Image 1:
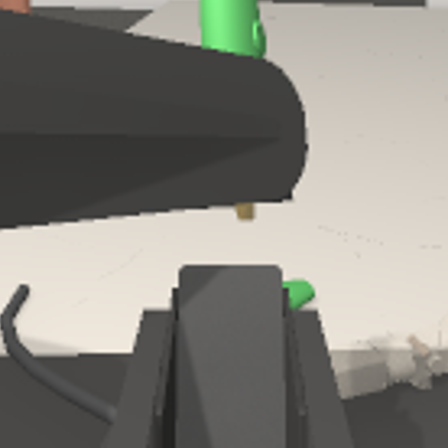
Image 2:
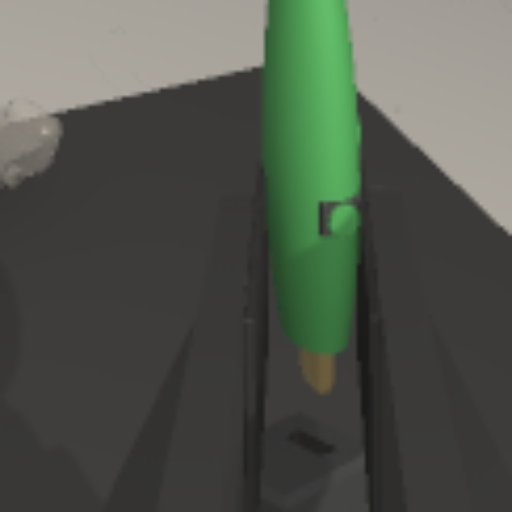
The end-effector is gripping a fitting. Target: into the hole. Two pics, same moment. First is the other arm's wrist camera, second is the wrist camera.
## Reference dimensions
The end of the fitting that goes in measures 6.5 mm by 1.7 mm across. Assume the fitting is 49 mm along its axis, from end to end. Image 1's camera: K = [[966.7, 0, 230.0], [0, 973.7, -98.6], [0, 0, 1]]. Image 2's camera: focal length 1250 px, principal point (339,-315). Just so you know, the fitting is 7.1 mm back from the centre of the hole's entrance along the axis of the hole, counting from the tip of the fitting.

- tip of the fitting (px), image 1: (246,220)
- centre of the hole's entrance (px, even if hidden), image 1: (246,267)
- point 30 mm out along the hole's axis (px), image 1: (244,84)
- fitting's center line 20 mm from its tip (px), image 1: (236,98)
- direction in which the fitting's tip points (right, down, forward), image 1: [0.08, 0.93, -0.35]
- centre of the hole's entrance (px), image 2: (310,442)
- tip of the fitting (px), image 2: (315,384)
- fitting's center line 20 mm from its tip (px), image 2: (311,216)
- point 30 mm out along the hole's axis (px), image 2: (304,182)
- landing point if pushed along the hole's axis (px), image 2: (317,446)
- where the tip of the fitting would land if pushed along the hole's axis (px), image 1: (246,267)
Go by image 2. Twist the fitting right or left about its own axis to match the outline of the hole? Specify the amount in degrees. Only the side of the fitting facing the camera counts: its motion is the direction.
Can't tell exactly from this view: probably between 7.0° right and 36.0° right. I'd look again from closer, or from another side.
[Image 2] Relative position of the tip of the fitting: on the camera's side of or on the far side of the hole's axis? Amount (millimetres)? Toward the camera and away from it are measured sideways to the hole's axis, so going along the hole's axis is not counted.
1.0 mm to the camera's side
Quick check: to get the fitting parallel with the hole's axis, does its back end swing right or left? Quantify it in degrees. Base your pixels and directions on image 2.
0.0°
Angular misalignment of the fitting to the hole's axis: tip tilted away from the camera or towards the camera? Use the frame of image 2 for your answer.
away
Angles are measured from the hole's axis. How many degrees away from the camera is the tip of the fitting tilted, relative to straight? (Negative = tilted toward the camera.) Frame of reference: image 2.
6.0°
